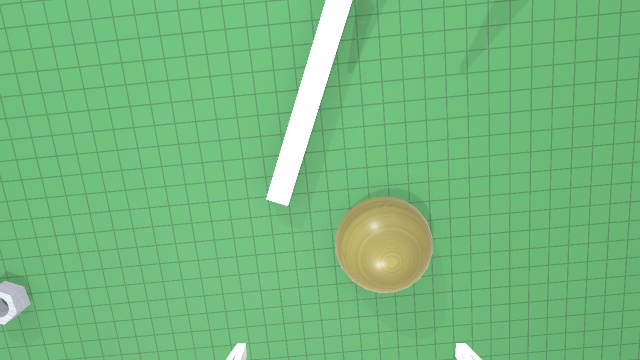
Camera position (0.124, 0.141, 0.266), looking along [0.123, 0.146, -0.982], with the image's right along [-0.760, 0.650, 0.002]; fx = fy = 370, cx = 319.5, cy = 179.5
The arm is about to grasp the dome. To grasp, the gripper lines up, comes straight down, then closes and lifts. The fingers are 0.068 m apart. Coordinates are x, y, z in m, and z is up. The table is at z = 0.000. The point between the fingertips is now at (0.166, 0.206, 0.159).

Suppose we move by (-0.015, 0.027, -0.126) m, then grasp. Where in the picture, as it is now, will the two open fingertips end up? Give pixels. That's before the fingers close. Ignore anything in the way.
(327, 243) and (429, 242)

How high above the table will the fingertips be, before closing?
0.033 m

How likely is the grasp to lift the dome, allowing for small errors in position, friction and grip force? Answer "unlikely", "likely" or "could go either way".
unlikely
